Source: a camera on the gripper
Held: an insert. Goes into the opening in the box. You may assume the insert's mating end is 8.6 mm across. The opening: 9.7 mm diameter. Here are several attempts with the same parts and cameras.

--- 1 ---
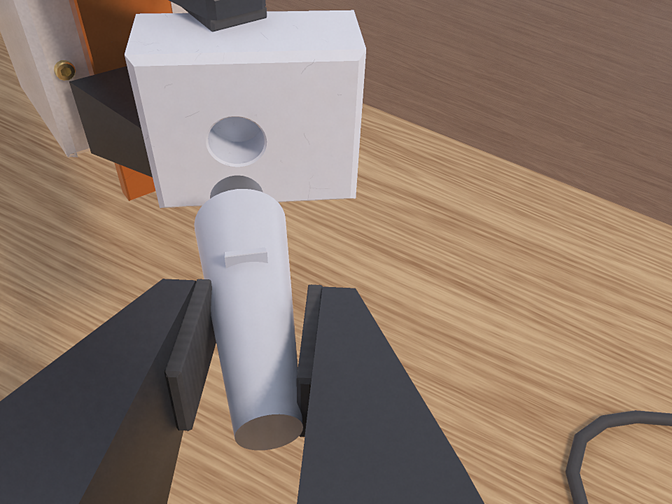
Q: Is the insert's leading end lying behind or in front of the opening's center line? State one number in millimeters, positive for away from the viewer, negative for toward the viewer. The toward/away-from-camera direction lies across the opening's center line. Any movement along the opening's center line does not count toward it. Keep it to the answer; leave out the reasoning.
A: 3

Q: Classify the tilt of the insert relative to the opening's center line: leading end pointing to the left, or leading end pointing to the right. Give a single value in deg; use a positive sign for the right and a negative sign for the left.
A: -5.0

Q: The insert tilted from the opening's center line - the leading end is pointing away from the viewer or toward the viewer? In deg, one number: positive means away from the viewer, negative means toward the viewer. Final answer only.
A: 0.7

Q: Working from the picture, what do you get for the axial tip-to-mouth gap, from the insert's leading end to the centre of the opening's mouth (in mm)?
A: 11

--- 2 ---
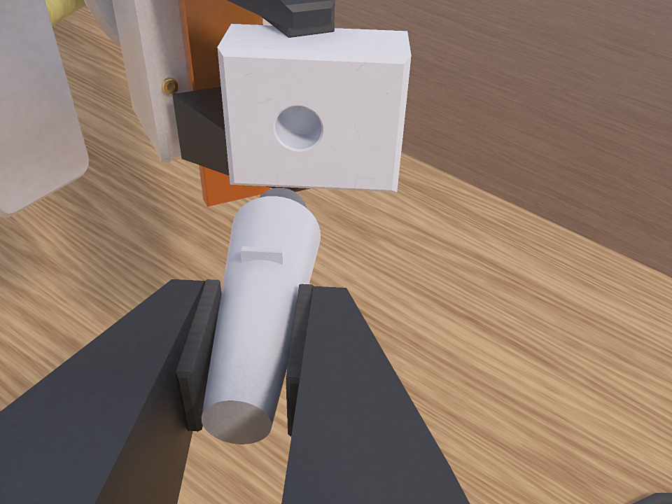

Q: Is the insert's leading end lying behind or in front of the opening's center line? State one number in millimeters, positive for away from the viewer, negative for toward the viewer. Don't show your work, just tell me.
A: 0

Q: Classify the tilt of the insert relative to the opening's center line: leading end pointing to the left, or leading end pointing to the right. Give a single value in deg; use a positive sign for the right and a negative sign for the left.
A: 0.0

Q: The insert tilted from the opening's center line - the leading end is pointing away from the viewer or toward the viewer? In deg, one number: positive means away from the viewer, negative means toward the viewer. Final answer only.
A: 0.0

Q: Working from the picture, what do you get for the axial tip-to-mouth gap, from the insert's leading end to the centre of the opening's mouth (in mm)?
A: 30

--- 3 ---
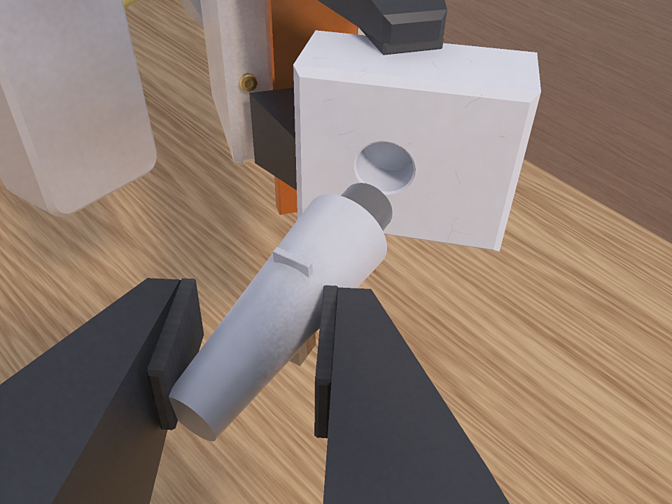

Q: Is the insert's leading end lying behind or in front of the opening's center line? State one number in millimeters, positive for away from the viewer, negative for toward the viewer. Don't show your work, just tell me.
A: 2

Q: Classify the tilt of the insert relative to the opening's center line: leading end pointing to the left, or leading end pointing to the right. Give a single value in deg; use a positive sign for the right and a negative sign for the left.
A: 17.9

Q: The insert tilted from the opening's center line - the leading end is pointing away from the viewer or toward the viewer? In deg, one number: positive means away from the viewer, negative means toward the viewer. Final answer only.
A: -10.2

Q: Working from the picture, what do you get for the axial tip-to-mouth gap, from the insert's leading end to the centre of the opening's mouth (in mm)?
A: 8

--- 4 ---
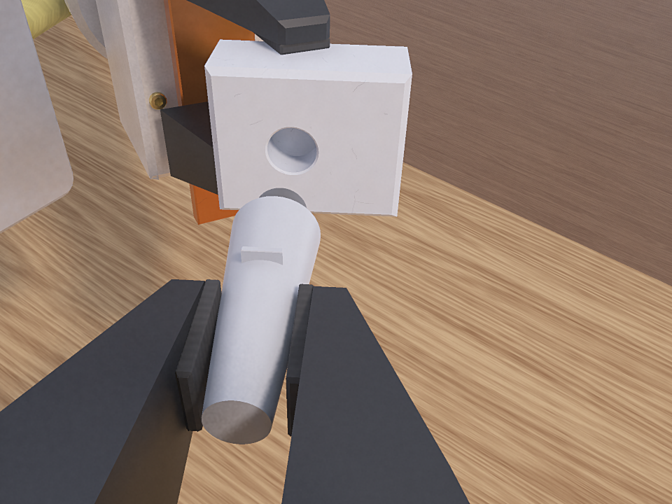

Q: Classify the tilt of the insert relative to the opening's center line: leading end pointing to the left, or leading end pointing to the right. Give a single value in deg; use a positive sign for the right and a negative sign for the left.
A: 0.5

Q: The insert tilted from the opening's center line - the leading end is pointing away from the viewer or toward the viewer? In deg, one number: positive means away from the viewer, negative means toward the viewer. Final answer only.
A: -0.4

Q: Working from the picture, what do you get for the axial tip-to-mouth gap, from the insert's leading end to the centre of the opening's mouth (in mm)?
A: 20

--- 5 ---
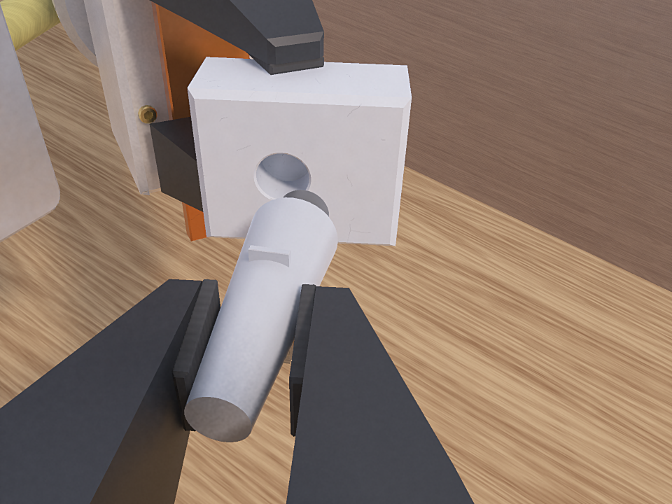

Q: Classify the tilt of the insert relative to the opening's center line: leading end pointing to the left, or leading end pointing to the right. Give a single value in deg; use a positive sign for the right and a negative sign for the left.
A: 7.8

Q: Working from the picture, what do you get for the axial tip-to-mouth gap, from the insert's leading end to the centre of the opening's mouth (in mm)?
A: 10

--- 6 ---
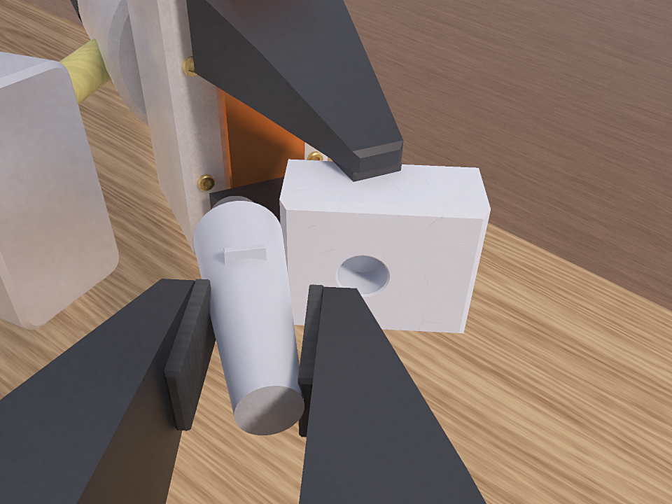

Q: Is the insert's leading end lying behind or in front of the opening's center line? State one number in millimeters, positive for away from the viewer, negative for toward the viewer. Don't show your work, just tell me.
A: -14

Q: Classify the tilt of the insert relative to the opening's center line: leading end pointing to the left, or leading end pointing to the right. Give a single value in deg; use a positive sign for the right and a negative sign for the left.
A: -14.9

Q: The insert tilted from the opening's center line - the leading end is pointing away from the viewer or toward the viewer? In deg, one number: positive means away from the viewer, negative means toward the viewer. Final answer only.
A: 5.8

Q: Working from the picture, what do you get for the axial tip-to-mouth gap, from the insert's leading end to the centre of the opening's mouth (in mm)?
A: 6

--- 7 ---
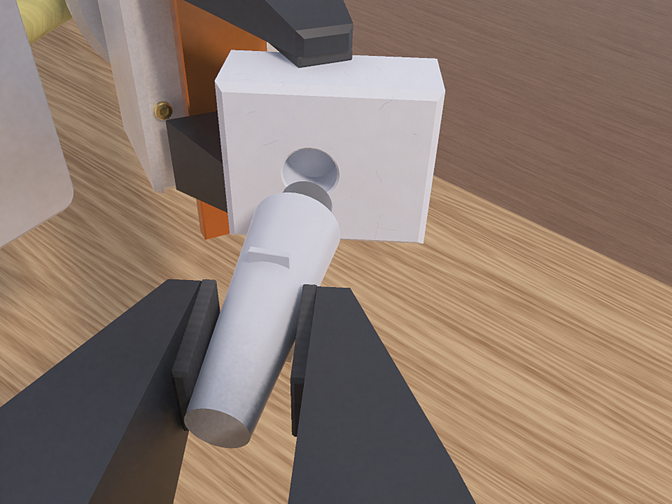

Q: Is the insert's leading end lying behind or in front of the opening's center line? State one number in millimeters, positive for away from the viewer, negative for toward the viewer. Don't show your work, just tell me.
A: 0

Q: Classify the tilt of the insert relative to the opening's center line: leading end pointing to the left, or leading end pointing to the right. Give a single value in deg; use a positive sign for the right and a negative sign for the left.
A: 8.3

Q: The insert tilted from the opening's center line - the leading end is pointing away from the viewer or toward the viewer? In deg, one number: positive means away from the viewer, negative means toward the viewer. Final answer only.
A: -5.8

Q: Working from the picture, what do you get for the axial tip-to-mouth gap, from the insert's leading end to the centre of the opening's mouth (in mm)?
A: 9

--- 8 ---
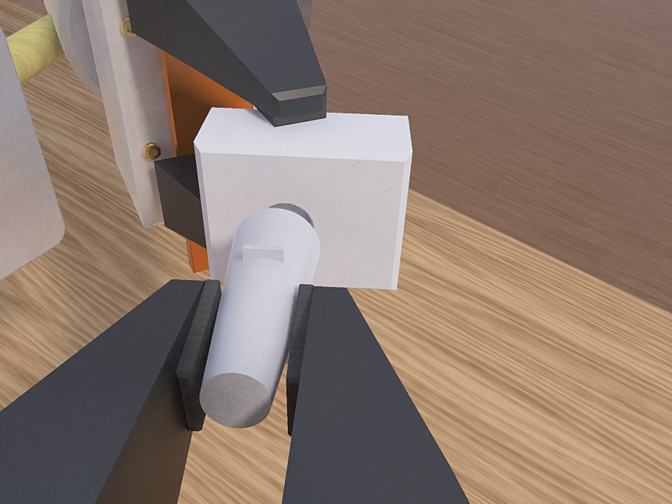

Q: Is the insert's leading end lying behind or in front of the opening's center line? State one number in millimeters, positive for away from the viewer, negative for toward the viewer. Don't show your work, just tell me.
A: -4

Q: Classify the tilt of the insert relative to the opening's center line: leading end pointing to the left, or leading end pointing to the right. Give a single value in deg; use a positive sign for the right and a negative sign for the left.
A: 1.5

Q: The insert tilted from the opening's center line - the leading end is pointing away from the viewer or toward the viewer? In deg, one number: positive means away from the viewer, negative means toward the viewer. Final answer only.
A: 8.5

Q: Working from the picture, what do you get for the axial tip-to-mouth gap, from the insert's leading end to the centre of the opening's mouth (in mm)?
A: 7
